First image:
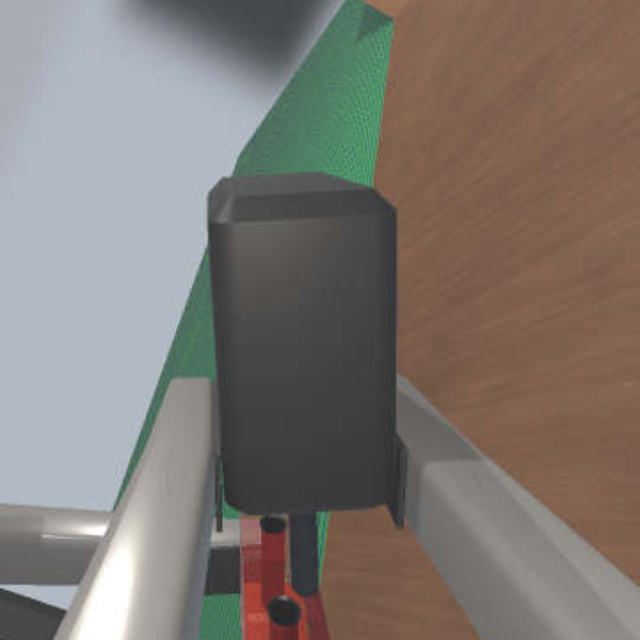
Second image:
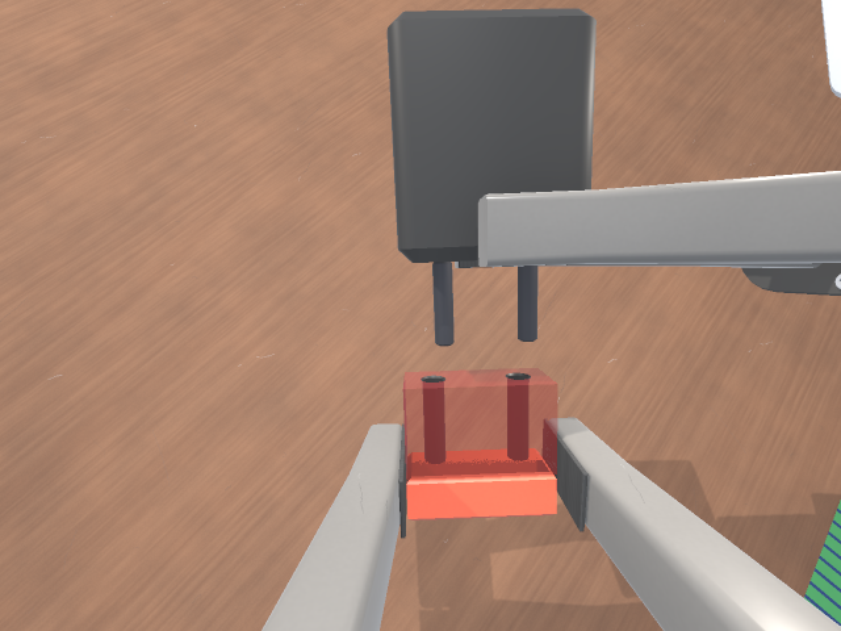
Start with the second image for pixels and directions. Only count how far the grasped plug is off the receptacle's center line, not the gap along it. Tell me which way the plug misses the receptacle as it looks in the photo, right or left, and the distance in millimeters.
Right, 2 millimeters

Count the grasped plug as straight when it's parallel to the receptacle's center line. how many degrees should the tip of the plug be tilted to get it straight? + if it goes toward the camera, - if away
+2°

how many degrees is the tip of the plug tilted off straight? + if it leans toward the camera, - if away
-2°

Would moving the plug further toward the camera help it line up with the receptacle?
Yes

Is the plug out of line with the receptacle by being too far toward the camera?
No

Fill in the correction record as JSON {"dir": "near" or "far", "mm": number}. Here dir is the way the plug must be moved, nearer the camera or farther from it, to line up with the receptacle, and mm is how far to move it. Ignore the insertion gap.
{"dir": "near", "mm": 3}
